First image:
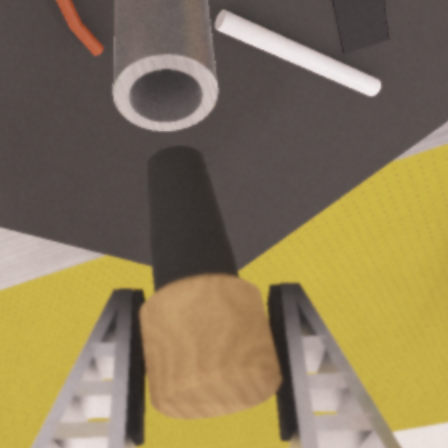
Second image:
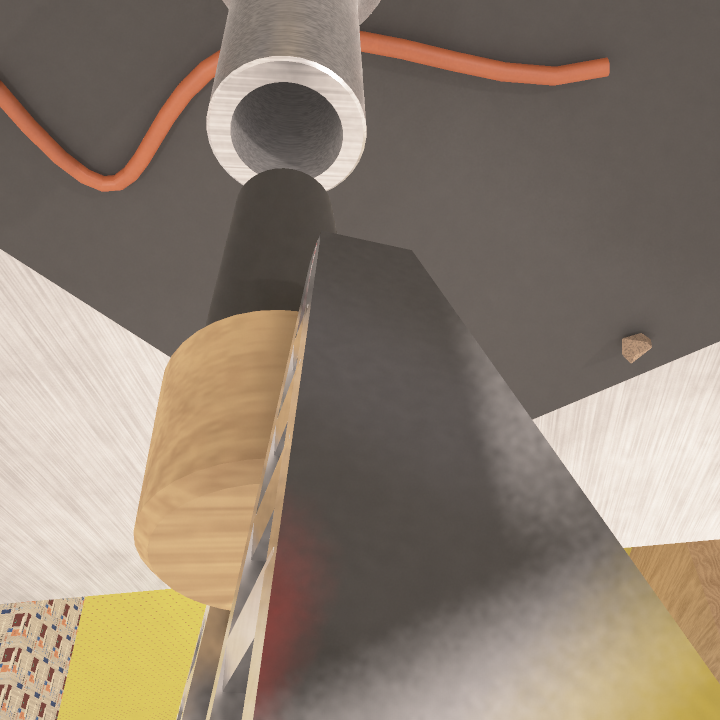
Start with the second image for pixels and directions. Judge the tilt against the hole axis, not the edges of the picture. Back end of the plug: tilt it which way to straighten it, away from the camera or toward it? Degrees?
Away from the camera, 5°

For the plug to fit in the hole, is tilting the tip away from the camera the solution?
No

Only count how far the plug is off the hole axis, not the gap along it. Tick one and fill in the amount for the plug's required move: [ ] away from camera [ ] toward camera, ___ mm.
Away from camera, 1.0 mm

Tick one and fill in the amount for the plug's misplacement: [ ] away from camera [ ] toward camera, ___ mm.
Toward camera, 1.0 mm

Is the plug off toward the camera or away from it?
toward
